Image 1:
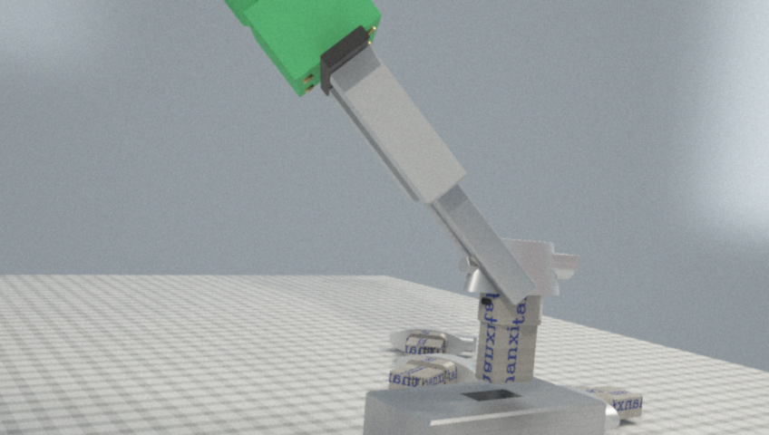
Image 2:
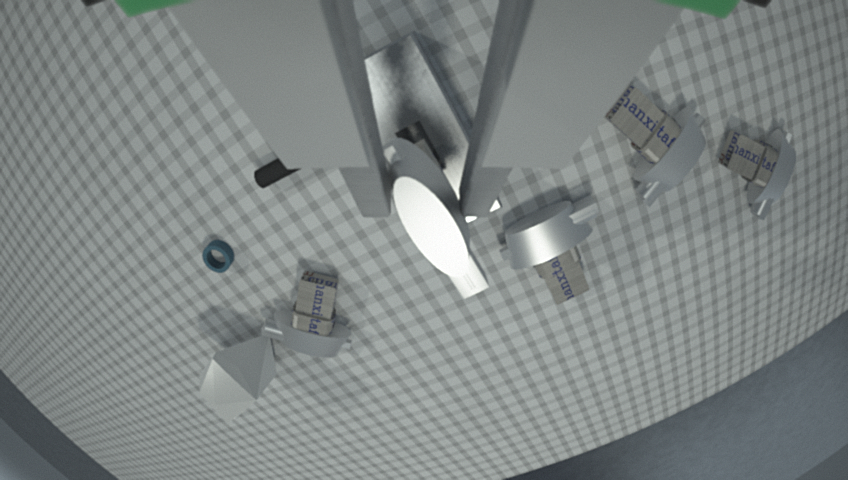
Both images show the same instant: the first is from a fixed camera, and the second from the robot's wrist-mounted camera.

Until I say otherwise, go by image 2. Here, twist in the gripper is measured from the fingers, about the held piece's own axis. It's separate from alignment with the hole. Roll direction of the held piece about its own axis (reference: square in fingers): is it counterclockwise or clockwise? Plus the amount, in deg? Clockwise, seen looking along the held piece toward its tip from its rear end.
Counterclockwise, 29.8°

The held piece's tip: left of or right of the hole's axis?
Right

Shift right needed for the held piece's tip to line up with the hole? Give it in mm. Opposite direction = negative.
-3.1

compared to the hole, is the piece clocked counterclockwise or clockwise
counterclockwise

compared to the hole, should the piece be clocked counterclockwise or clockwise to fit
clockwise

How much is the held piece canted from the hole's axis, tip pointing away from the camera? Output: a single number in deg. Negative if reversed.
-1.1

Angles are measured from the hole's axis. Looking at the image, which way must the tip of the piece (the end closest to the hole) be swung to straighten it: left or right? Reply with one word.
right

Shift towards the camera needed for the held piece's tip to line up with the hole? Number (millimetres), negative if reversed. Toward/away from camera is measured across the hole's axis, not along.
+5.6

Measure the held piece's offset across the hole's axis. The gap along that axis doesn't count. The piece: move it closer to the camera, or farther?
Closer

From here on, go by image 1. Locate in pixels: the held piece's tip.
(503, 380)

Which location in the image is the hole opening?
(491, 395)

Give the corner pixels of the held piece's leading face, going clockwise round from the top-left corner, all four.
(476, 378), (514, 376), (531, 381), (493, 383)

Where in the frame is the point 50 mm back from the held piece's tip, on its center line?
(514, 270)

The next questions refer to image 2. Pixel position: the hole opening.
(419, 149)

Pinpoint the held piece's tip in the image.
(425, 165)

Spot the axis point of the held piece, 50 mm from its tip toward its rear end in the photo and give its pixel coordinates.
(430, 211)

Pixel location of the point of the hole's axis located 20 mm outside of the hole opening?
(419, 162)

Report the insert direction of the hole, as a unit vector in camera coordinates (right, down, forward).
[0.01, -0.48, 0.88]

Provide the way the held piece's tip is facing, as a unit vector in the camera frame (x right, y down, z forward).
[-0.03, -0.50, 0.86]

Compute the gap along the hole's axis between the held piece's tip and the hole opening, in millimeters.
6.5 mm

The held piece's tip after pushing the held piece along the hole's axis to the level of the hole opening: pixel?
(425, 161)

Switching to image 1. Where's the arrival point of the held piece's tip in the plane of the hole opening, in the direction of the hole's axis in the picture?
(502, 394)
